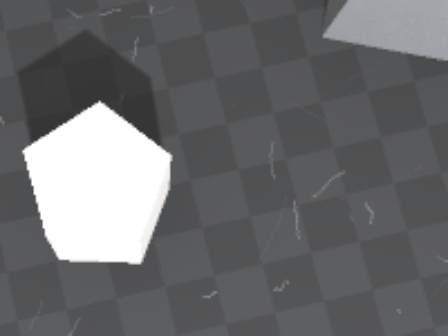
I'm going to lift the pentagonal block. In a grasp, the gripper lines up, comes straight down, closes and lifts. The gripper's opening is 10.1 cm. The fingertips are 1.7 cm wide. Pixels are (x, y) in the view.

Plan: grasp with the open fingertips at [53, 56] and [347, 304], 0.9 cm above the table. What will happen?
A finger catches its edge, and pushes it aside.
